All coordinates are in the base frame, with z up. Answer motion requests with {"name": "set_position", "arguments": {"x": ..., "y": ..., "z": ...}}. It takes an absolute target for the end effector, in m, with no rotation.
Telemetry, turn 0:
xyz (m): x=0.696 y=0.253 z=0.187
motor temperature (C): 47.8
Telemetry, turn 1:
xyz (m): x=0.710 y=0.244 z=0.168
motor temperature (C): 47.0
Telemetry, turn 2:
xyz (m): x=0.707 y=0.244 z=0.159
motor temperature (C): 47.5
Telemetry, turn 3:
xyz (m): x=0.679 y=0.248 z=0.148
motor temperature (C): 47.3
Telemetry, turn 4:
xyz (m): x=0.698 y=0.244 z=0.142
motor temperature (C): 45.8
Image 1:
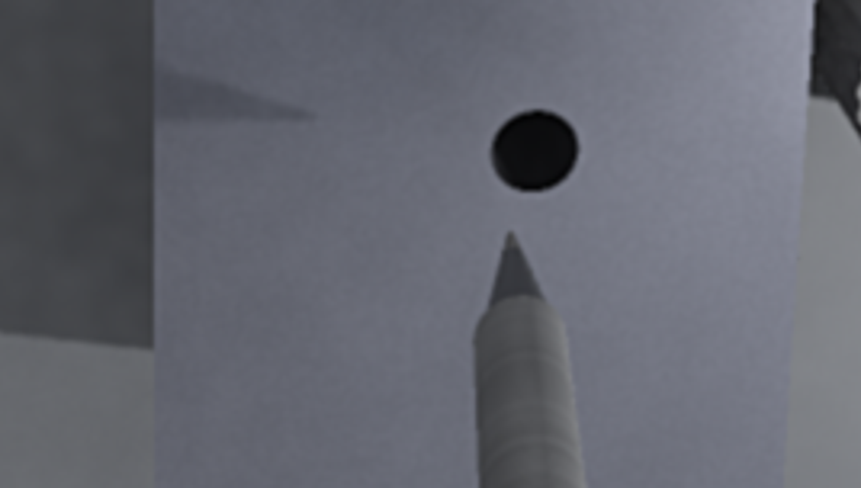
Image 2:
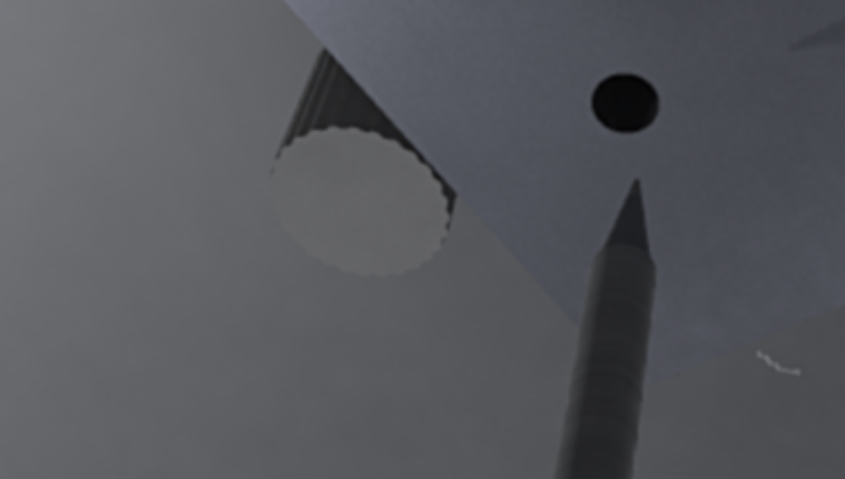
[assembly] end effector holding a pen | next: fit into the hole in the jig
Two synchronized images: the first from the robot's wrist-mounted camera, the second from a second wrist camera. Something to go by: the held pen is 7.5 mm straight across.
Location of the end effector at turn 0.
x=0.696 y=0.253 z=0.187
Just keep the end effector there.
{"name": "set_position", "arguments": {"x": 0.698, "y": 0.244, "z": 0.142}}
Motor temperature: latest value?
45.8 C
